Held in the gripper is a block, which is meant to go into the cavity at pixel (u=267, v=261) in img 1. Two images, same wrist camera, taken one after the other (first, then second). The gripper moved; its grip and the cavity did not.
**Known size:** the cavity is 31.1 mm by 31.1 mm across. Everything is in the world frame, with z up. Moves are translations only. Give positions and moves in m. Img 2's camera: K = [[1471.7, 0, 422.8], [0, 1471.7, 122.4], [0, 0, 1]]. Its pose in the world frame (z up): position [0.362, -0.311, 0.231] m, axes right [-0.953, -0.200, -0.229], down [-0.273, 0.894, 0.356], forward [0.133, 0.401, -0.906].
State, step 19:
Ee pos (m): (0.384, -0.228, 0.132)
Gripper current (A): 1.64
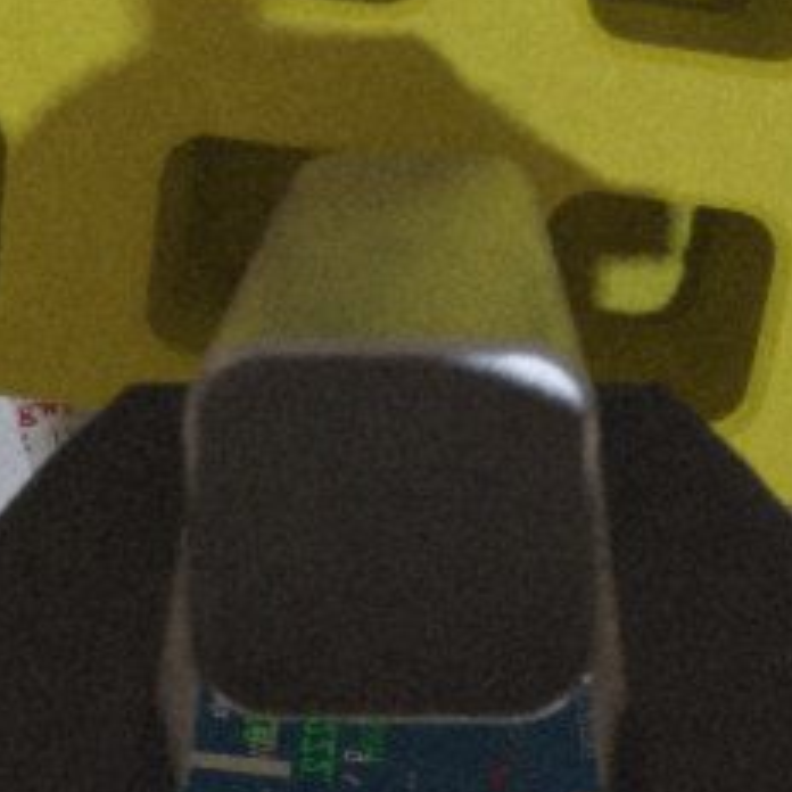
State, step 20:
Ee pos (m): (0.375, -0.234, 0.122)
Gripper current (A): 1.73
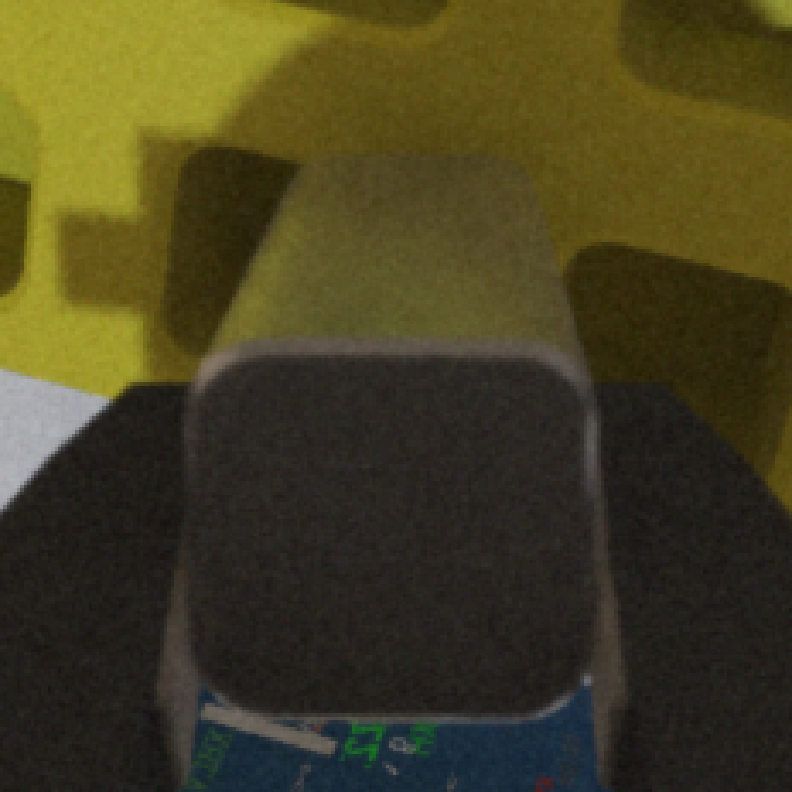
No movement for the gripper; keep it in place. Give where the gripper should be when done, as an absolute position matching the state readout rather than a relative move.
(0.375, -0.234, 0.122)
